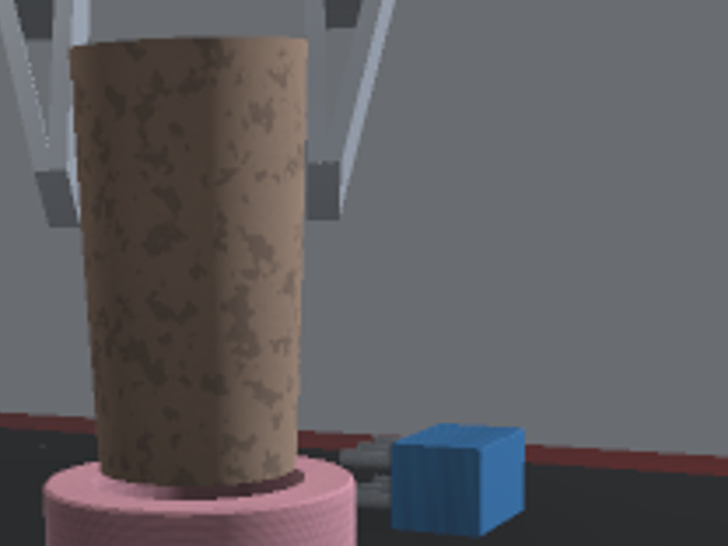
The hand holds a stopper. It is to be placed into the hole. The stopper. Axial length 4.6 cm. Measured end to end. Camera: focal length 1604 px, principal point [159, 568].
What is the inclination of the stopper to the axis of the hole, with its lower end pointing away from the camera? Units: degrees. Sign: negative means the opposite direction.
0.0
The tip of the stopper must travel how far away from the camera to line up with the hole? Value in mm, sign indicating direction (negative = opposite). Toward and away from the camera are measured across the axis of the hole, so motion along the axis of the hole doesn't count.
0
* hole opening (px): [198, 478]
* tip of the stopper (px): [197, 466]
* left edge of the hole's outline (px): [91, 481]
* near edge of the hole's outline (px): [198, 500]
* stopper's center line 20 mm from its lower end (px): [193, 289]
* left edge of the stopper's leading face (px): [100, 469]
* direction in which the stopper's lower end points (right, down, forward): [0.03, 0.97, 0.25]
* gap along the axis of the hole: 1 mm
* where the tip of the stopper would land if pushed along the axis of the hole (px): [198, 478]
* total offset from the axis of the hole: 0 mm
